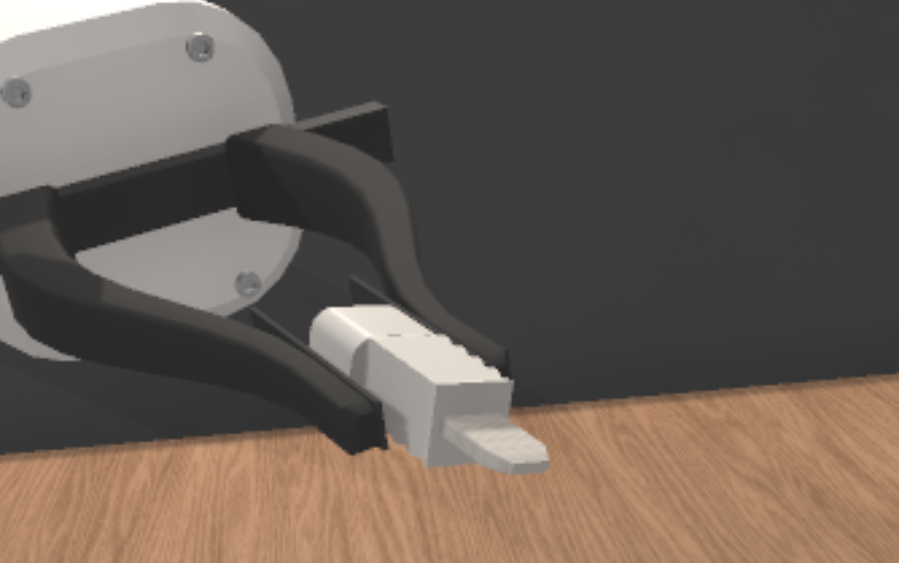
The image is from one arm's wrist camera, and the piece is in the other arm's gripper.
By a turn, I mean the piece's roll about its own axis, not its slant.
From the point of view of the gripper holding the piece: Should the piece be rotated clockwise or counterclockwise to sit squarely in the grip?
clockwise
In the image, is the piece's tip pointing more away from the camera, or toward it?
toward
